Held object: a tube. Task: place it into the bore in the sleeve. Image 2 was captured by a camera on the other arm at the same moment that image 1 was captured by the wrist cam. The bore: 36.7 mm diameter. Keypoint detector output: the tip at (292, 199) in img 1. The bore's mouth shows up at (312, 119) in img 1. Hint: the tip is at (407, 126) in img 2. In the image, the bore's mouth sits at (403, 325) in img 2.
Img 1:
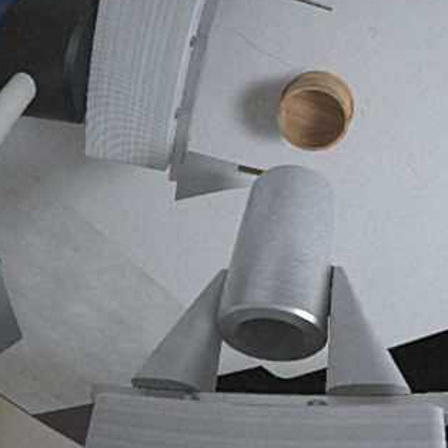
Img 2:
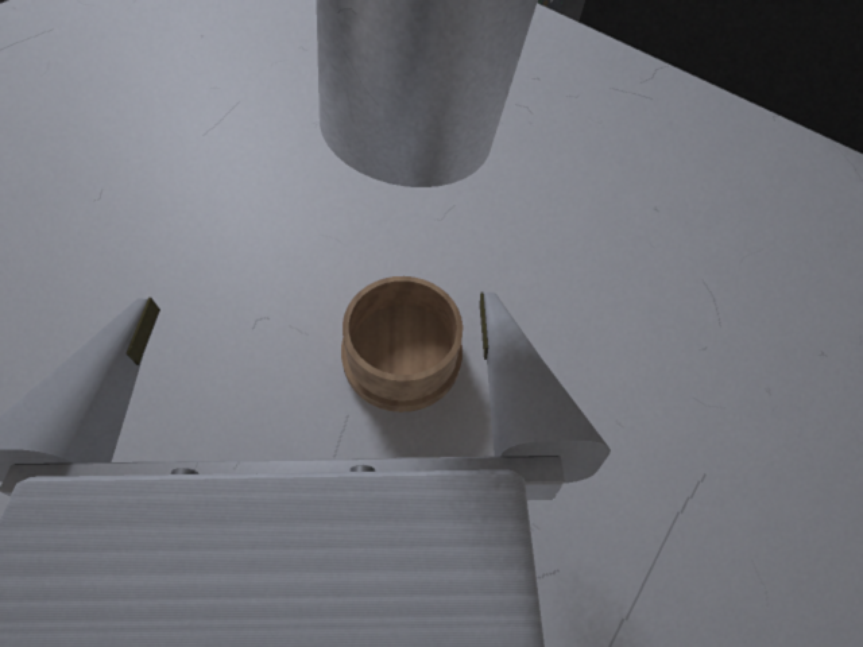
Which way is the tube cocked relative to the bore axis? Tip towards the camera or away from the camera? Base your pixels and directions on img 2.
Towards
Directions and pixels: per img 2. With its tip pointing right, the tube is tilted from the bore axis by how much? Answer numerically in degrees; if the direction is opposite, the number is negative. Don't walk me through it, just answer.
-5.6
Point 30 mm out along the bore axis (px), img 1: (306, 143)
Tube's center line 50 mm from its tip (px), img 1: (275, 303)
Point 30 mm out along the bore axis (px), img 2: (404, 273)
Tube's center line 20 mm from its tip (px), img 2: (422, 25)
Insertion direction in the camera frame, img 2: [-0.06, 0.50, 0.86]
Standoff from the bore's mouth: 80 mm
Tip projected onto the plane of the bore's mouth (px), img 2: (401, 324)
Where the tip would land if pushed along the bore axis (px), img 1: (313, 119)
